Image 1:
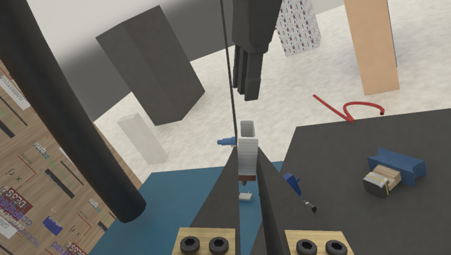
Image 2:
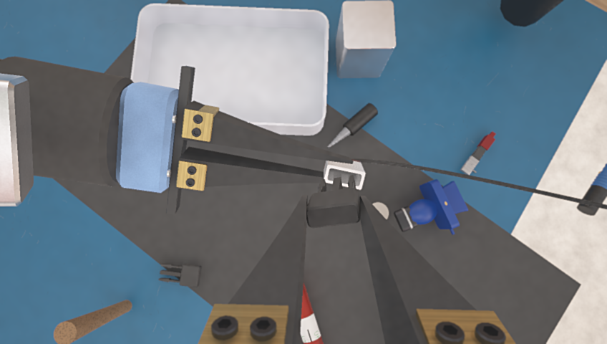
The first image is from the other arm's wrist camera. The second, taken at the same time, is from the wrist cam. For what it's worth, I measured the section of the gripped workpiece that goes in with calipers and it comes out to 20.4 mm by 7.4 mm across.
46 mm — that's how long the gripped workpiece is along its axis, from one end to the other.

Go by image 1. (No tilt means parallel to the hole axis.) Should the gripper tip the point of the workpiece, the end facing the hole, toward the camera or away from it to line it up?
Toward the camera
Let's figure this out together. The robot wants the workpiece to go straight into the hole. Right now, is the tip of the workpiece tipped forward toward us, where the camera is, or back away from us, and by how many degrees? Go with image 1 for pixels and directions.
Back away from us, 5 degrees.
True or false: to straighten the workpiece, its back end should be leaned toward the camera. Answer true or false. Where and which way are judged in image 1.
false
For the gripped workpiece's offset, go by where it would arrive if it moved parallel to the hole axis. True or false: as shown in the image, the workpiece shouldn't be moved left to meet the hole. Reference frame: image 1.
True
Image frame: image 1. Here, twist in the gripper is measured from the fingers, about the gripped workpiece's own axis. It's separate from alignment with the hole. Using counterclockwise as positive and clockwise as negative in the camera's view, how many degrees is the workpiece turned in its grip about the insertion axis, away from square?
+11°
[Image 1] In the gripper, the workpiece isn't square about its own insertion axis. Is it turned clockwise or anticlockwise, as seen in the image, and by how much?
anticlockwise, 11°
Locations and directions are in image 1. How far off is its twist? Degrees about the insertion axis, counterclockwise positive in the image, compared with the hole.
+23
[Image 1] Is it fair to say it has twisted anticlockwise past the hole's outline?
Yes
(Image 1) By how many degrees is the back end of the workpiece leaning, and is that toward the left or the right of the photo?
3°, toward the right.
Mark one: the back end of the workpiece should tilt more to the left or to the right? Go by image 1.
left
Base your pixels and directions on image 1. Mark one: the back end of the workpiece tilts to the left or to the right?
right
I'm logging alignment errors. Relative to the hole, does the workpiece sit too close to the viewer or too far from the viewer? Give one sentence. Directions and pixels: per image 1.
It sits too close to the viewer.
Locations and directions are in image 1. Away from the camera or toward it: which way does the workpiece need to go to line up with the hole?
away
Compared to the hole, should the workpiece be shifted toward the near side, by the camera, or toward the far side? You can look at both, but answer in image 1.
Toward the far side, 5.8 mm.
